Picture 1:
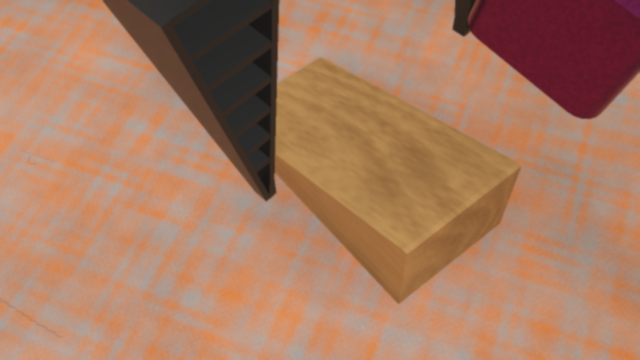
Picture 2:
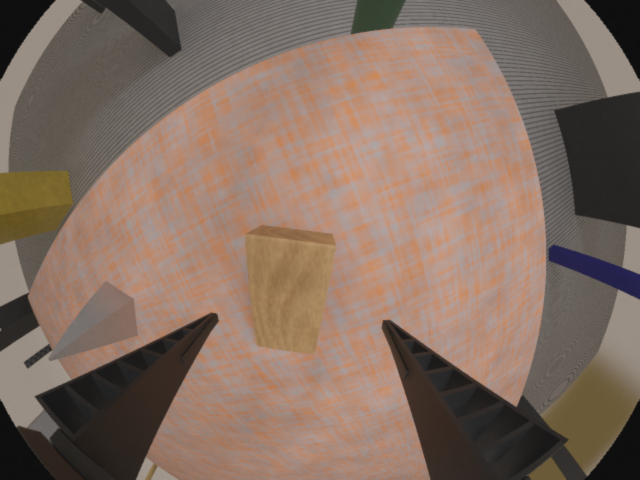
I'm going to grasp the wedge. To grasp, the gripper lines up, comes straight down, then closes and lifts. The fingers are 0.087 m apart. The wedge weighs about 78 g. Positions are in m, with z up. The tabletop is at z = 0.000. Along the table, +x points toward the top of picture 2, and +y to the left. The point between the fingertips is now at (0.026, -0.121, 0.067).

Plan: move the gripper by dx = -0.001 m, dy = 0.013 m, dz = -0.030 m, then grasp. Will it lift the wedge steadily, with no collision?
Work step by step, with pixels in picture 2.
Open fingertips: (218, 294) and (349, 300)
Their height above the table: 0.037 m
Way in: clear.
Between the pads: nothing. They close 0.008 m short of it.
Answer: No
